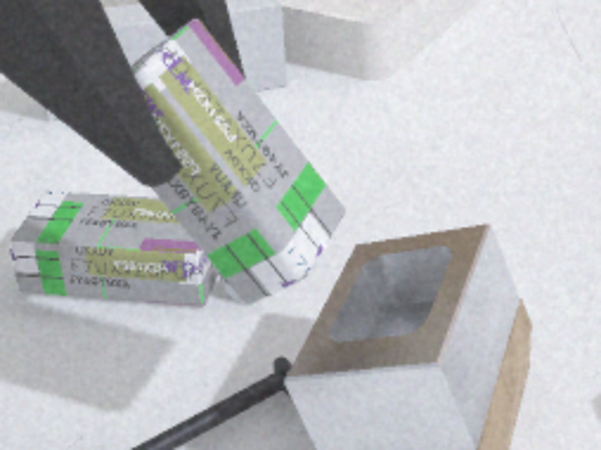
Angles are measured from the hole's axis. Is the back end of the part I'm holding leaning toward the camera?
No.
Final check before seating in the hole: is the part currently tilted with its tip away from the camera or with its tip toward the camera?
It is tilted with its tip 10° toward the camera.
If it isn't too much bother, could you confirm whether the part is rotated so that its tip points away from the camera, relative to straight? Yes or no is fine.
No
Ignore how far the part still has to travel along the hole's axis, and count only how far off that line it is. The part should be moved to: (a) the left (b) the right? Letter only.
b
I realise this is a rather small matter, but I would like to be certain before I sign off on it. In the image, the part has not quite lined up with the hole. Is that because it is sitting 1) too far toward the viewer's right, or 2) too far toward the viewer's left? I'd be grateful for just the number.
2
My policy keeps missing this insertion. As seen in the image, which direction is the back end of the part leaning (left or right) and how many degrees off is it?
Left, 13 degrees
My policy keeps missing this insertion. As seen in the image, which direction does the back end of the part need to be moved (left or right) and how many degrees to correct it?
Right, 13 degrees
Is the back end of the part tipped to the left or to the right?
left
